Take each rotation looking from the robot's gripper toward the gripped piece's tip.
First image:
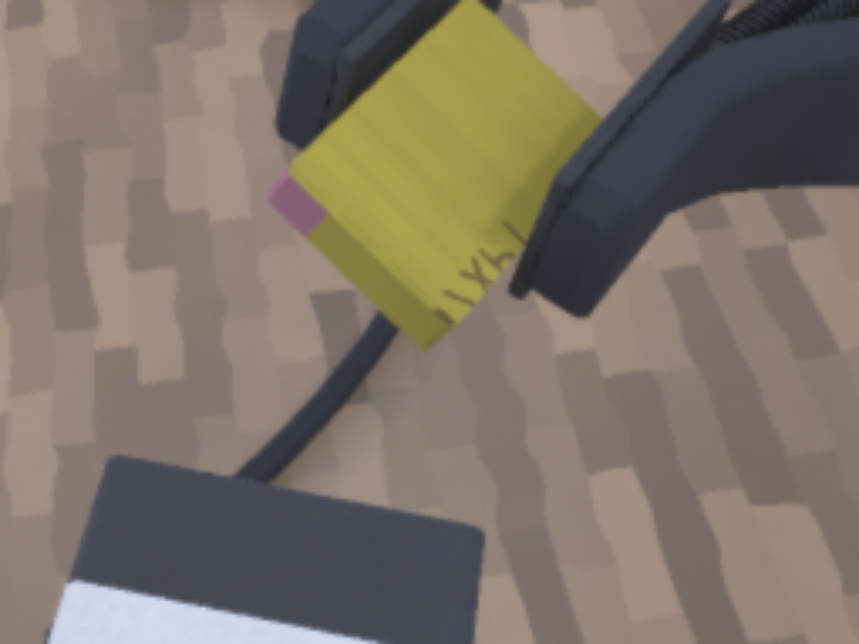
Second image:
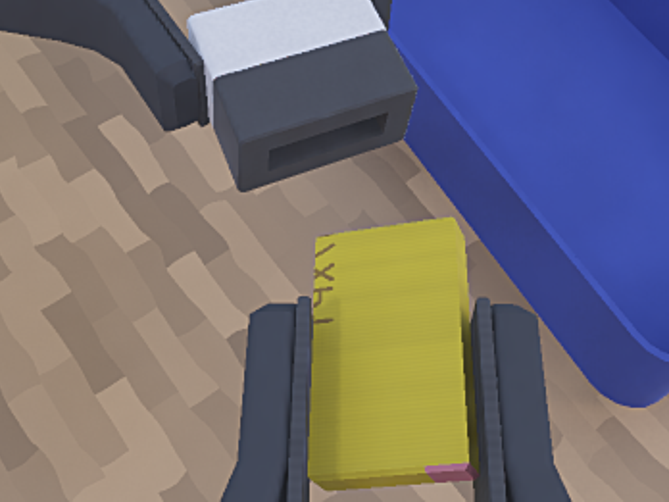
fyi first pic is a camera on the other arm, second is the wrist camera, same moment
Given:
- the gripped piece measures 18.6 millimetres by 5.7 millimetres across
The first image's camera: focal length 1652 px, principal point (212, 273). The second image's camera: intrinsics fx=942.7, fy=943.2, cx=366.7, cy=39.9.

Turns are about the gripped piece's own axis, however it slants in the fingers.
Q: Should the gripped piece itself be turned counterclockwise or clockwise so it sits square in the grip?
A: clockwise
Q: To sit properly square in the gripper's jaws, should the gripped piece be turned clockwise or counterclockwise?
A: clockwise
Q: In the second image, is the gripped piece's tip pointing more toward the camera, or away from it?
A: away
